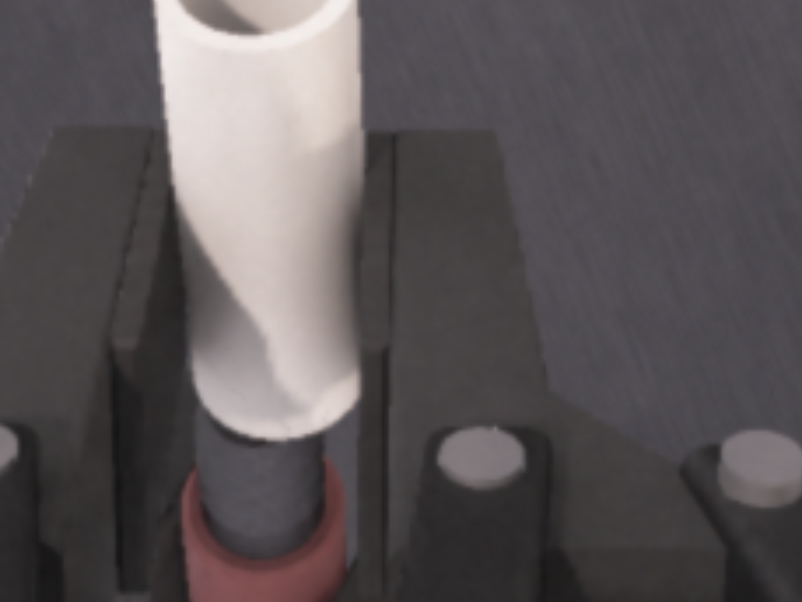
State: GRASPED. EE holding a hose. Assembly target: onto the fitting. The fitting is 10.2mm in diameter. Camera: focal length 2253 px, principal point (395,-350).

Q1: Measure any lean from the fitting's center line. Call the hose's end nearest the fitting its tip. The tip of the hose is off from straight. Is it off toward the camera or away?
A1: toward
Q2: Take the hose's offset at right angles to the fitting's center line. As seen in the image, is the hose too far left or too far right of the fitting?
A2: Too far right
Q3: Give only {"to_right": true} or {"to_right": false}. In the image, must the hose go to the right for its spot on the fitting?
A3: {"to_right": false}
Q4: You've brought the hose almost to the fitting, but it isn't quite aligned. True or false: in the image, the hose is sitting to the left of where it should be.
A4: False
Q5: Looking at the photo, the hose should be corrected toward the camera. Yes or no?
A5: No
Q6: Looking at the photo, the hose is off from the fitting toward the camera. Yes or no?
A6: Yes
